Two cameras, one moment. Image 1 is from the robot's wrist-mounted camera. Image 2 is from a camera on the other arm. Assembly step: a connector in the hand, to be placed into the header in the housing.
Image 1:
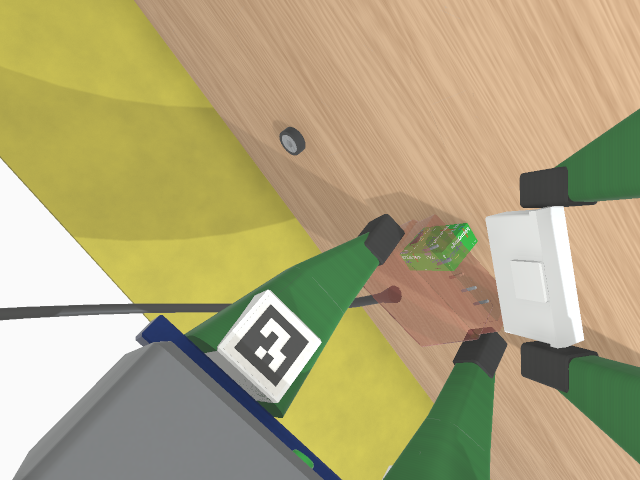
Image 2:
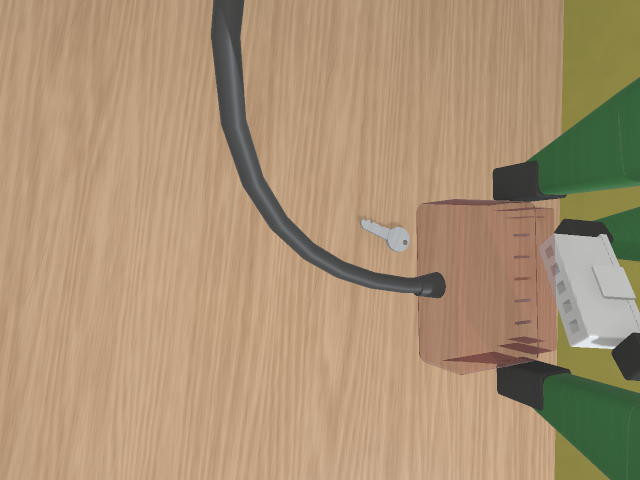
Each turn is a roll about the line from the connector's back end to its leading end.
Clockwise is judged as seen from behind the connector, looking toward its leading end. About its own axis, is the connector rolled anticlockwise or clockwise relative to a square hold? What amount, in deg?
11.5° anticlockwise

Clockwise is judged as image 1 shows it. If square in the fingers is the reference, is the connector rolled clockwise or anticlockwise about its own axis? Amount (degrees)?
11.5° anticlockwise

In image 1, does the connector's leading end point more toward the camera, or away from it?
Away

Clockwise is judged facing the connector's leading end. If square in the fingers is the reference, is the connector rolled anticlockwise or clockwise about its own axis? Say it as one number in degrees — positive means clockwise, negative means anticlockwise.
11.5
